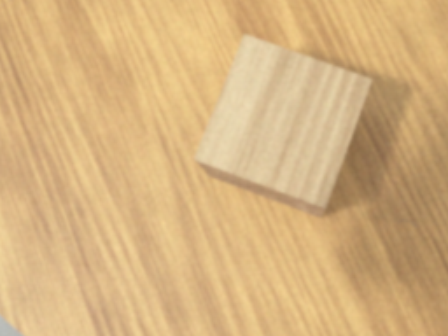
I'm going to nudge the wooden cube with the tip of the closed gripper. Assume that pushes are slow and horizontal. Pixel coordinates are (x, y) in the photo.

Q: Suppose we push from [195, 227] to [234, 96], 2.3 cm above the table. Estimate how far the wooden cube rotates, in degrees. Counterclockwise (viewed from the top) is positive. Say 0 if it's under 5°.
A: -57
